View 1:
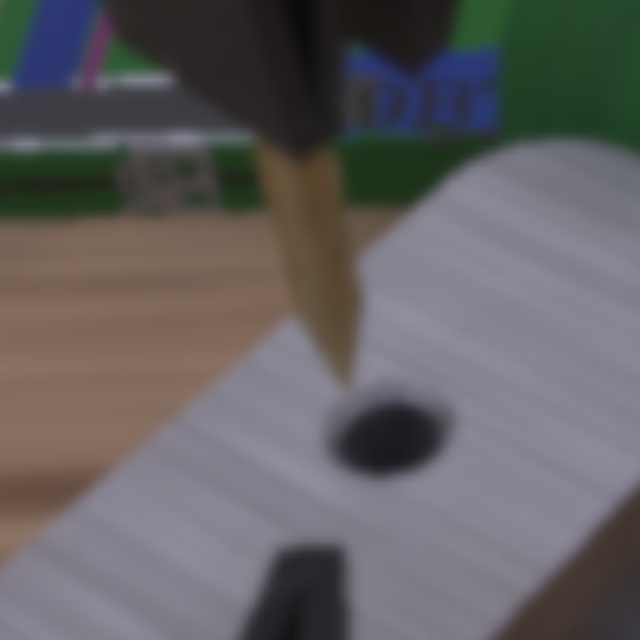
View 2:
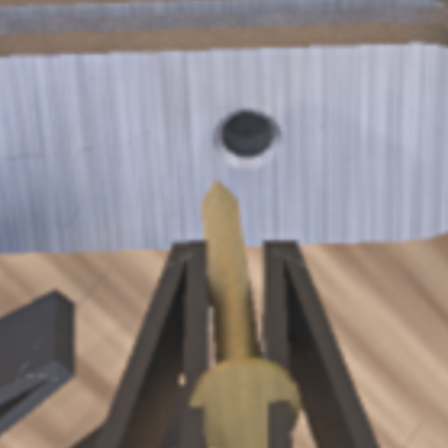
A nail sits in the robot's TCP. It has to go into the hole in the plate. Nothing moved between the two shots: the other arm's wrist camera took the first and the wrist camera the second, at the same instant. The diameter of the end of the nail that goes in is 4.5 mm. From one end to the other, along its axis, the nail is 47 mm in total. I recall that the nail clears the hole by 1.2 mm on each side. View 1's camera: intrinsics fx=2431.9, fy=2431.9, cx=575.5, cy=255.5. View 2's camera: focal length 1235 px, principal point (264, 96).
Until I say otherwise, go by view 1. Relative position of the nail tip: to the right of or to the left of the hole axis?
left

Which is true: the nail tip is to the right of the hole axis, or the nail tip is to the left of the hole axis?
left

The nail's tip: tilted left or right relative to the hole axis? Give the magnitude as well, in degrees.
right, 1 degree

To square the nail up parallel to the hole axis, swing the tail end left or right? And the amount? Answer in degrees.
right, 1 degree

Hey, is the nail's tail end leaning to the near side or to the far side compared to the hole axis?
far side

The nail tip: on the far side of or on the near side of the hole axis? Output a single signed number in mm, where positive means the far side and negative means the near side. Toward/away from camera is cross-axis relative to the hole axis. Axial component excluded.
-4

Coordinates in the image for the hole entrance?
(389, 428)

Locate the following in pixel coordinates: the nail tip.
(347, 387)

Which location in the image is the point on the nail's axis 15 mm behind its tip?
(304, 193)

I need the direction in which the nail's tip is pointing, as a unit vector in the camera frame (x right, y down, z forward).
[0.12, 0.80, 0.58]

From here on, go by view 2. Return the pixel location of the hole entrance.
(247, 139)

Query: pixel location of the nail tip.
(216, 181)

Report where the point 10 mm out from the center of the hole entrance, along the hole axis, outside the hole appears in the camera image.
(248, 179)

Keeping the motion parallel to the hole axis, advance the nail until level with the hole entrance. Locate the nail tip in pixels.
(217, 149)

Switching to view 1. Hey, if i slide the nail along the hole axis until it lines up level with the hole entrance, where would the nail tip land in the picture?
(364, 473)
